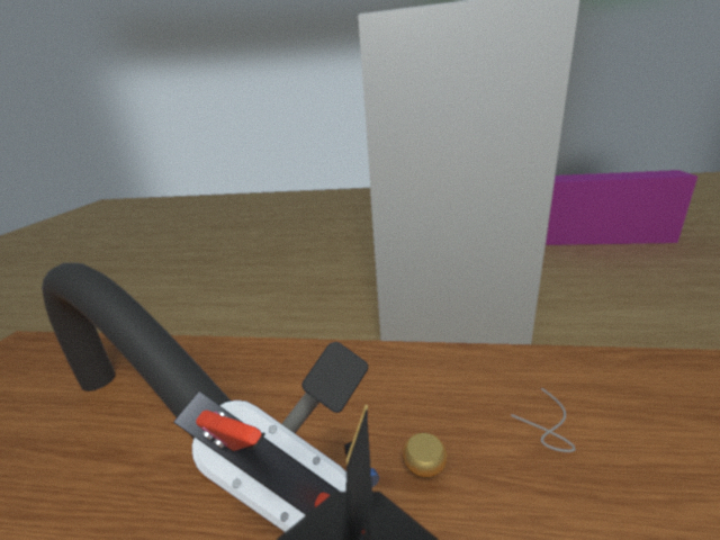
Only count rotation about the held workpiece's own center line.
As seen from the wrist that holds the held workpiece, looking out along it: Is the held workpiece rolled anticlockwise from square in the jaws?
no

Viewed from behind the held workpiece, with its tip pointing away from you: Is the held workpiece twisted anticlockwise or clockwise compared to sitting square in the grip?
clockwise

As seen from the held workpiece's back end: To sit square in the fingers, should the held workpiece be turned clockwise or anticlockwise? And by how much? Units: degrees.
anticlockwise, 19°

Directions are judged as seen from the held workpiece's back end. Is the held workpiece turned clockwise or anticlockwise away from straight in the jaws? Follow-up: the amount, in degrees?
clockwise, 19°

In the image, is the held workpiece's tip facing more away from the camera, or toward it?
away
